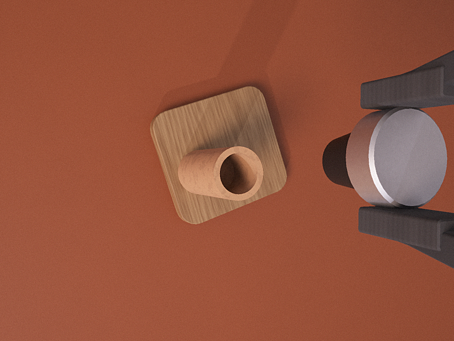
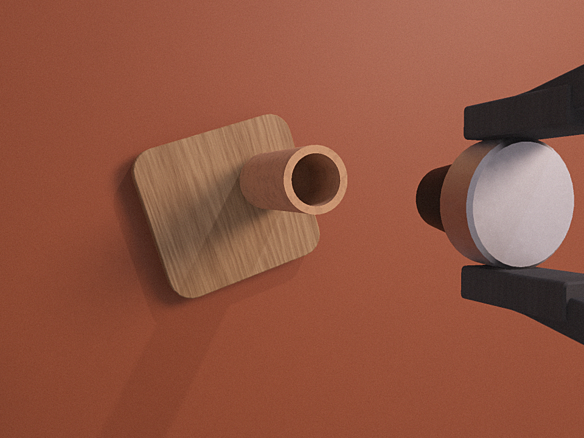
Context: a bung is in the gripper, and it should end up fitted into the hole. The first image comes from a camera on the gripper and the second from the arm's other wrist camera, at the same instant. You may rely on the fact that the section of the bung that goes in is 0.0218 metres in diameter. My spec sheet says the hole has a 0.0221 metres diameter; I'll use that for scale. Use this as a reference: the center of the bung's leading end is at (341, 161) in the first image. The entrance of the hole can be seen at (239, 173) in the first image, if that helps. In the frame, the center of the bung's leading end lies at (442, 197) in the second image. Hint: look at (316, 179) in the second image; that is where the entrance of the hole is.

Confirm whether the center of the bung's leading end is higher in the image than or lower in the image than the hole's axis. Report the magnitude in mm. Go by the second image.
5.7 mm lower
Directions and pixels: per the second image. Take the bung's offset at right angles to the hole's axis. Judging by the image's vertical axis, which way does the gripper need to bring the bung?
Up
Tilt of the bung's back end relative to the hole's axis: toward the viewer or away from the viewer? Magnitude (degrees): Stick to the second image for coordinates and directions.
1° toward
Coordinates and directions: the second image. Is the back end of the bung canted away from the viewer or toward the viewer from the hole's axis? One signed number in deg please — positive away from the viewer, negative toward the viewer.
-1
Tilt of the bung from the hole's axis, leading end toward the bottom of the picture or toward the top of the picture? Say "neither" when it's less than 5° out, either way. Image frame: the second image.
neither
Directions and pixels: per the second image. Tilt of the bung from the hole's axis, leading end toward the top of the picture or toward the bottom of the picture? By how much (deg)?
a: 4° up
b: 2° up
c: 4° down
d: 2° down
b
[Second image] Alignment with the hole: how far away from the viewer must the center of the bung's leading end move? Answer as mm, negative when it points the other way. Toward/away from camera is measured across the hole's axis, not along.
0.4
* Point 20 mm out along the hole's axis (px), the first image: (255, 174)
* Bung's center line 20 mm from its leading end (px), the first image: (381, 159)
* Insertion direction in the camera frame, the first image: [-0.39, -0.01, 0.92]
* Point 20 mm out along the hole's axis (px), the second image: (337, 179)
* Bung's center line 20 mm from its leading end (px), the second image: (489, 201)
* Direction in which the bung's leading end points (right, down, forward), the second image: [-0.35, -0.08, 0.94]
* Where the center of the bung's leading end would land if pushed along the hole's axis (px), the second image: (315, 193)
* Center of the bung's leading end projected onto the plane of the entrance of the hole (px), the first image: (239, 162)
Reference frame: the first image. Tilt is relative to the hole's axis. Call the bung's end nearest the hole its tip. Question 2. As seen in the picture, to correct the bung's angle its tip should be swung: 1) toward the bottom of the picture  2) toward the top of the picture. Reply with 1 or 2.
2
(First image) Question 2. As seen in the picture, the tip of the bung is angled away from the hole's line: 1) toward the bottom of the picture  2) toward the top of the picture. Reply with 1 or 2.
1
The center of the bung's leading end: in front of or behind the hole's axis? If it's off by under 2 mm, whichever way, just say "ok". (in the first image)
ok
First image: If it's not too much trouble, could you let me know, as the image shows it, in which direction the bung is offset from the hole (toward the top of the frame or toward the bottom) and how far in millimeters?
Toward the top of the frame, 5.7 mm
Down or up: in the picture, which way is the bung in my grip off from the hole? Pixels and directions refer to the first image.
up
